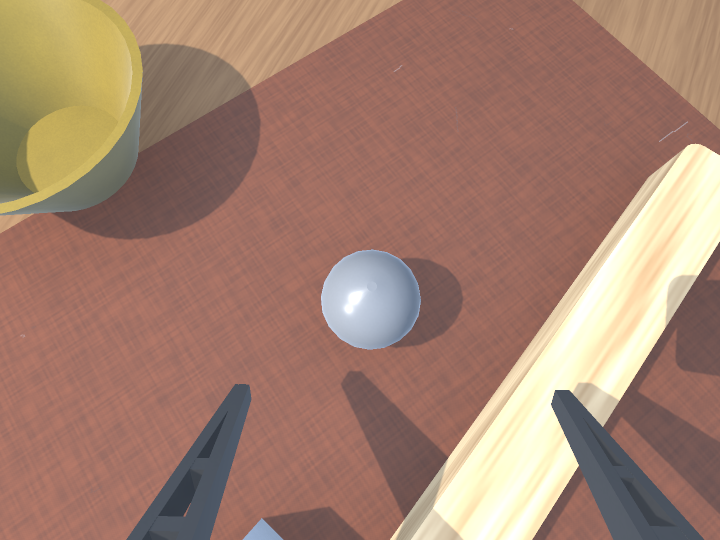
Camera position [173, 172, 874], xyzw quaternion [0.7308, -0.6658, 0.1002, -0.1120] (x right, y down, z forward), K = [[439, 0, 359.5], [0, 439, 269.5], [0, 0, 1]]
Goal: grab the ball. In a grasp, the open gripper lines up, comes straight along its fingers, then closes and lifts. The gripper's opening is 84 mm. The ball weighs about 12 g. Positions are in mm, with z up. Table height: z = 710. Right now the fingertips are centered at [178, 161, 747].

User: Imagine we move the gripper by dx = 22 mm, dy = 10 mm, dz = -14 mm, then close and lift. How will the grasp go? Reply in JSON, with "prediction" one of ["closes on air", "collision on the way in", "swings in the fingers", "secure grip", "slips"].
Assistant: {"prediction": "slips"}
